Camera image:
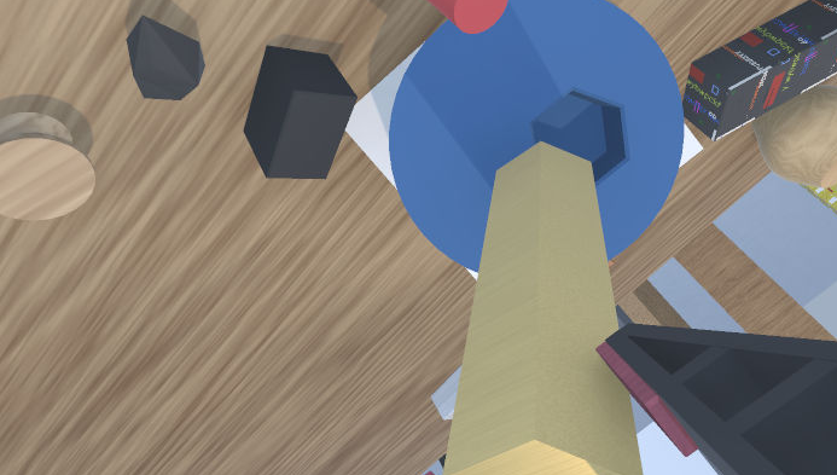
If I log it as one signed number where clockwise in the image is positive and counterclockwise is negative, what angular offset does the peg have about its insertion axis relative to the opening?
2°
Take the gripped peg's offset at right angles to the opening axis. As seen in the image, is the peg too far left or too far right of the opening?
Too far left
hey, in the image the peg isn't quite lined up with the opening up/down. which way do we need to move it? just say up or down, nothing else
up
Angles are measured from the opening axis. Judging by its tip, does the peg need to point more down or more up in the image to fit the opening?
down
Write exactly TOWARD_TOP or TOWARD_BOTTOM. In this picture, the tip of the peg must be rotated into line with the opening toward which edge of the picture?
TOWARD_BOTTOM
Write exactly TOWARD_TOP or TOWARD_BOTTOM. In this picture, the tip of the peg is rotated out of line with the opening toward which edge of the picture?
TOWARD_TOP
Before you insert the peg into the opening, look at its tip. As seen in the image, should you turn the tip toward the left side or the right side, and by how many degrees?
The left side, 9 degrees
